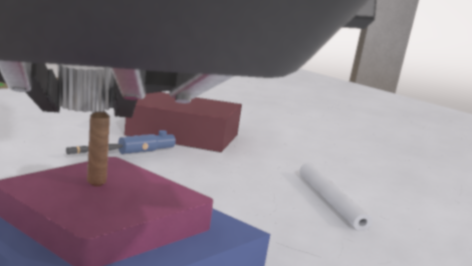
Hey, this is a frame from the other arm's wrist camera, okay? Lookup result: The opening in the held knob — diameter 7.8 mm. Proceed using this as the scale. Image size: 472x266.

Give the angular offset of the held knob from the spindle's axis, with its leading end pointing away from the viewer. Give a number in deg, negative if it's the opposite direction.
+1
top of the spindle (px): (100, 111)
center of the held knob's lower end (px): (87, 104)
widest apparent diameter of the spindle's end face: 11 px
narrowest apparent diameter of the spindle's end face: 3 px
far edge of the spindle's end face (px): (100, 109)
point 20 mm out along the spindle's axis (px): (103, 55)
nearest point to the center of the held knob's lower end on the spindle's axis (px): (100, 104)
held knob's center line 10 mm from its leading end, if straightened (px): (88, 76)
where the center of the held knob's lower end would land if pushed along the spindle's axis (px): (86, 110)
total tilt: 2°
